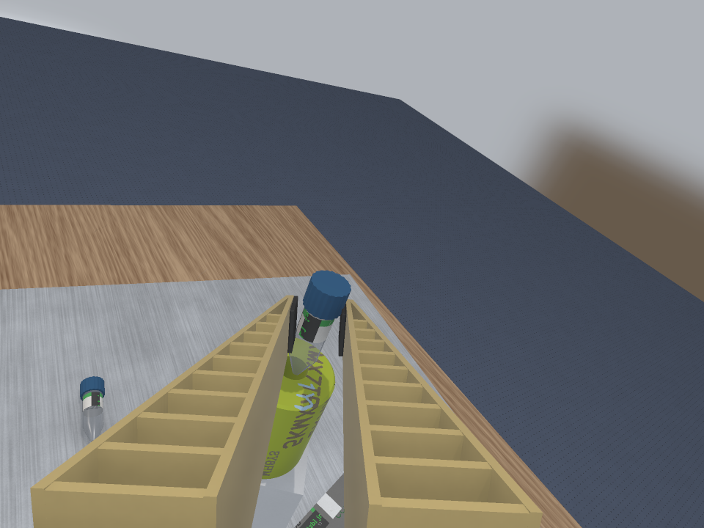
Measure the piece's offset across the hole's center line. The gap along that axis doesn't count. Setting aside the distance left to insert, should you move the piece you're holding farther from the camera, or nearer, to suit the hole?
Farther
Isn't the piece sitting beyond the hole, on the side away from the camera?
No
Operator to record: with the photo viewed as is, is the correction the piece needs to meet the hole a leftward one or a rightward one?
Leftward
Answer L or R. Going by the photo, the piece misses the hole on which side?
R
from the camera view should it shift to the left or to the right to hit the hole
to the left
